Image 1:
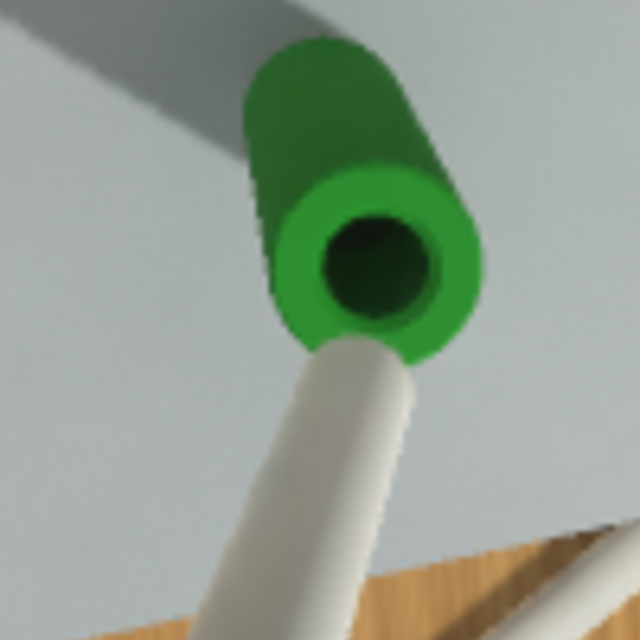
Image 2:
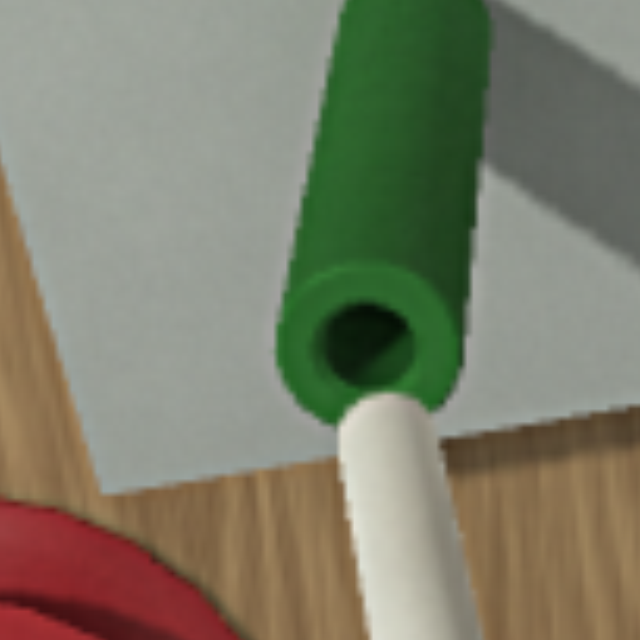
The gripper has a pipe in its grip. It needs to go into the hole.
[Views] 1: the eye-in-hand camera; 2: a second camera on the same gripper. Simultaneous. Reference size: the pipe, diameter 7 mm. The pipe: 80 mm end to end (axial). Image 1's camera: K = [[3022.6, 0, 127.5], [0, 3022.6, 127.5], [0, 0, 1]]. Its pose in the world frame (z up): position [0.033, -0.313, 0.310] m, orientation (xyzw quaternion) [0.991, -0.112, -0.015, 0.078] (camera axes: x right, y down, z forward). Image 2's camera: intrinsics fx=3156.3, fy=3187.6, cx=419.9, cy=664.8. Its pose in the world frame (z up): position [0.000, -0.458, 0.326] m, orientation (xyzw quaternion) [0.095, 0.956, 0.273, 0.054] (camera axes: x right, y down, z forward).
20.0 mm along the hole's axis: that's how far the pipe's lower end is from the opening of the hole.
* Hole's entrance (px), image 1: (375, 268)
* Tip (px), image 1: (354, 392)
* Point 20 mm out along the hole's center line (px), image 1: (398, 336)
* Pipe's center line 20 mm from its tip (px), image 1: (321, 487)
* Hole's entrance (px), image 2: (368, 352)
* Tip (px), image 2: (387, 438)
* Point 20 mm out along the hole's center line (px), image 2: (350, 481)
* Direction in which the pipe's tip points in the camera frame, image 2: [-0.10, -0.52, 0.85]
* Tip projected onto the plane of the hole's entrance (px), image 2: (403, 311)
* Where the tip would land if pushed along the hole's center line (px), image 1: (336, 319)

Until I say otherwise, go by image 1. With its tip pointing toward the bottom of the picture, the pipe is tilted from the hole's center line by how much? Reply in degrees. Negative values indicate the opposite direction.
-1

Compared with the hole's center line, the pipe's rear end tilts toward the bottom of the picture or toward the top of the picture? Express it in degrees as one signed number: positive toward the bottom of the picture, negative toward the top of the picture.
1

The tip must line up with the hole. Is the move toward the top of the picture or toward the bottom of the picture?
Up

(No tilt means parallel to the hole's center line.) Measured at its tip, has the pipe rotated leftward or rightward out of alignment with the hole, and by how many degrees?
Rightward, 9°

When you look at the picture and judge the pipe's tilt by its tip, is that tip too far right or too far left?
The tip is too far right.

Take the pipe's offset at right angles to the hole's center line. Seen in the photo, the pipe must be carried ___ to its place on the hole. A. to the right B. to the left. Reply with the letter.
A

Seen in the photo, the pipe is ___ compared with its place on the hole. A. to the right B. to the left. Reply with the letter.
B
